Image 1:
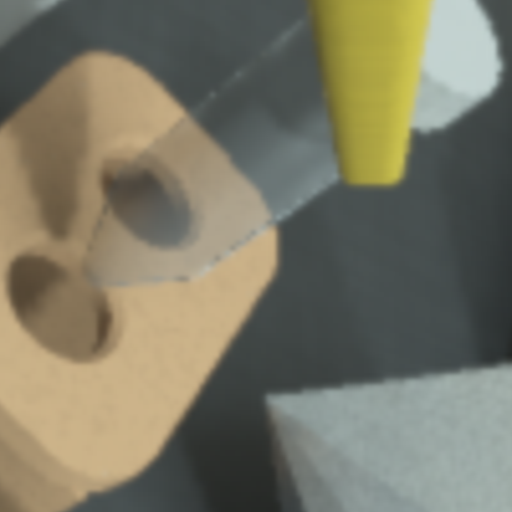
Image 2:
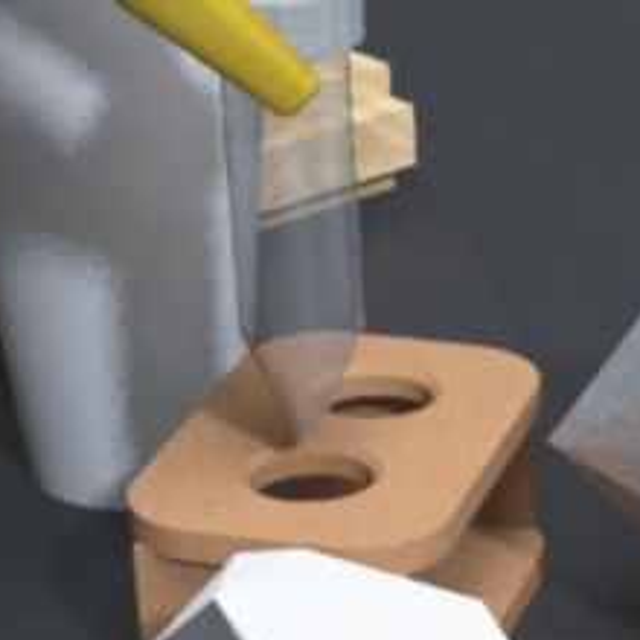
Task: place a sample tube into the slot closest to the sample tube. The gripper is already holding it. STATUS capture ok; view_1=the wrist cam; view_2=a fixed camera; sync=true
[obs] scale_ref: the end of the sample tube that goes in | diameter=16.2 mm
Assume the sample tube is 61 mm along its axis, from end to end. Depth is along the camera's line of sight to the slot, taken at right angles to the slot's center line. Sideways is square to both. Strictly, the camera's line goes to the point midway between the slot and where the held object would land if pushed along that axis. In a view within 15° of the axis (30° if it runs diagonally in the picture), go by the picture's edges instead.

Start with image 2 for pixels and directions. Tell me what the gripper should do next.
It's lined up and straight, so push it straight in.
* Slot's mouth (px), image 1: (65, 296)
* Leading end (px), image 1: (94, 273)
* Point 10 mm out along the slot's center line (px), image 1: (109, 261)
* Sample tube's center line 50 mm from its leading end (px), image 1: (362, 68)
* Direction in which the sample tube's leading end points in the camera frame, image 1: [-0.67, 0.50, 0.54]
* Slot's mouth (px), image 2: (311, 470)
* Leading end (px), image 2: (307, 425)
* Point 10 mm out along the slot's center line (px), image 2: (307, 403)
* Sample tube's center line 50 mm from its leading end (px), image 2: (284, 64)
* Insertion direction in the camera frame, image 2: [-0.04, 0.85, 0.52]
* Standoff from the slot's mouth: 0.68 cm
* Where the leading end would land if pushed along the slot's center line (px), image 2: (310, 471)
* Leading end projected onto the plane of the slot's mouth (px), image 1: (64, 296)
